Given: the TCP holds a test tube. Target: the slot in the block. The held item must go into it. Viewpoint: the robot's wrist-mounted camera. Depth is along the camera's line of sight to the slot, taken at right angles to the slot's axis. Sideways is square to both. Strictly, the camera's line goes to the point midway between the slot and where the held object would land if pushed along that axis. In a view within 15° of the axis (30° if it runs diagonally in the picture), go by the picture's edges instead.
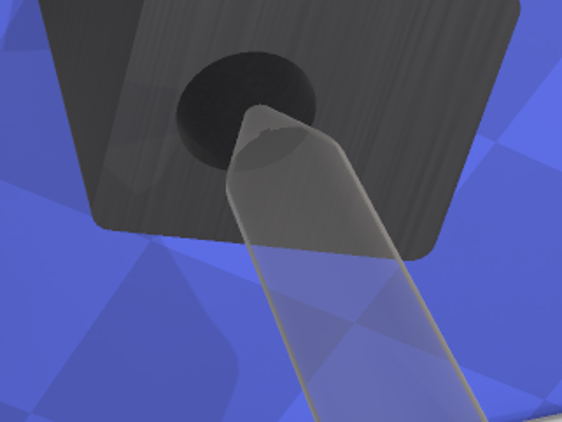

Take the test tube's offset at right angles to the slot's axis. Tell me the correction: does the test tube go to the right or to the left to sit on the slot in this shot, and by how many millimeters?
To the left, 1 millimeter
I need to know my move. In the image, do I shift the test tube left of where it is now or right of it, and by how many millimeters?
Left of it, 1 mm
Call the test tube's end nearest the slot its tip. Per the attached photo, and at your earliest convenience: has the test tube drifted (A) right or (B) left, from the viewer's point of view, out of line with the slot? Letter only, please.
A
